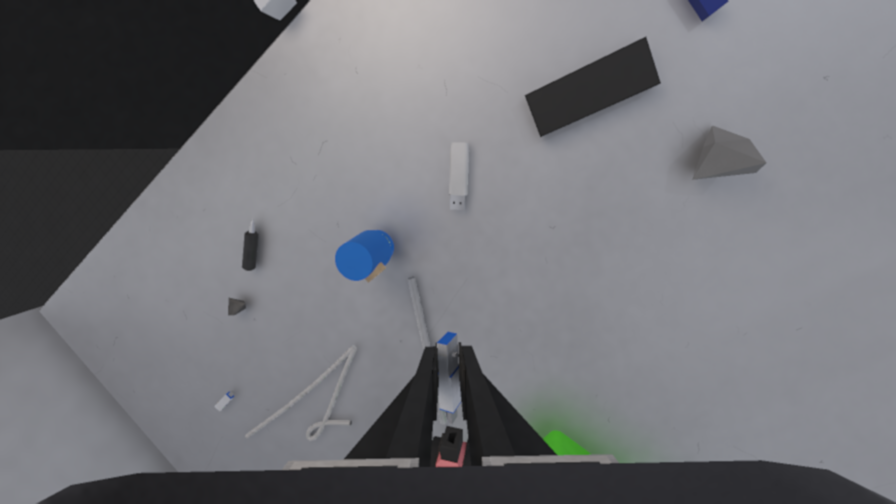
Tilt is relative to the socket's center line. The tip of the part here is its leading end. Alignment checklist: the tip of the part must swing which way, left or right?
left
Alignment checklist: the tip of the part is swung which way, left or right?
right
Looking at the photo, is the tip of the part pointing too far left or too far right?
It's pointing too far right.
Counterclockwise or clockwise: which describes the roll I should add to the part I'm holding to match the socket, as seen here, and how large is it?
Counterclockwise, 12°.
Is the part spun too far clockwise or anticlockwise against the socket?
clockwise
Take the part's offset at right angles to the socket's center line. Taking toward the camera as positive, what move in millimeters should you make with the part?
-1.6 mm
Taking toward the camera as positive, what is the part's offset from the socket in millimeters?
1.6 mm
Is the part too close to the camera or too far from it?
Too close
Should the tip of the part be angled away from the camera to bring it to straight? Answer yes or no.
yes
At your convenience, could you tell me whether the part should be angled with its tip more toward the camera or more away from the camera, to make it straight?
Away
